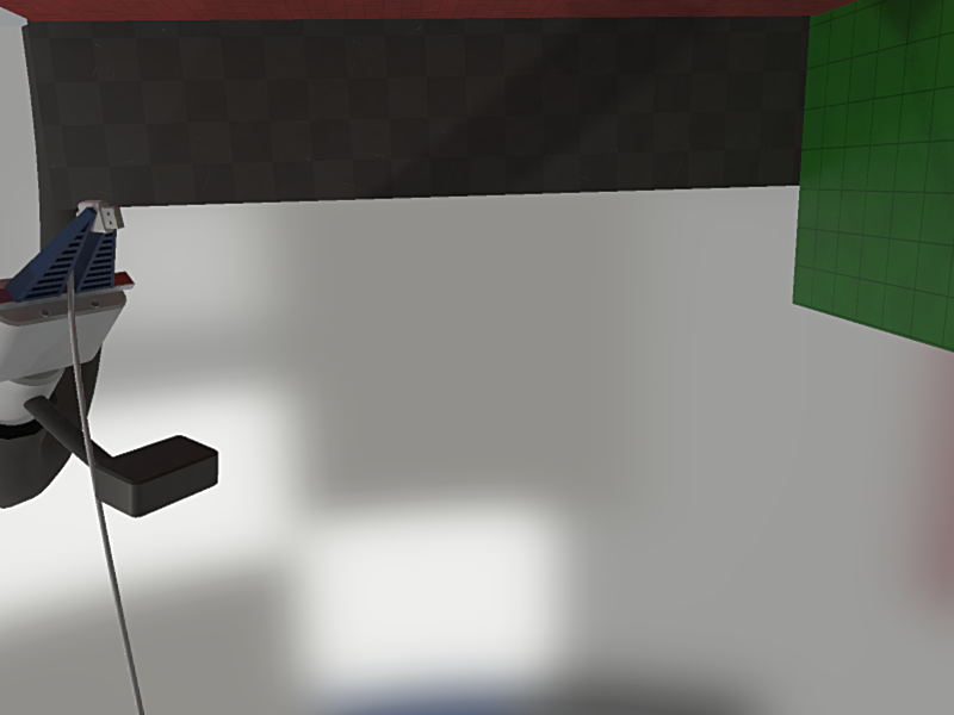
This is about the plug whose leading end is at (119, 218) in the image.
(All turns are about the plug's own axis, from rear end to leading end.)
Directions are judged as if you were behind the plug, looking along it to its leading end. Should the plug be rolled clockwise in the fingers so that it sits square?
no
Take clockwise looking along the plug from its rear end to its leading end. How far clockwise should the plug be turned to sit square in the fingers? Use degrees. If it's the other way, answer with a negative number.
-9
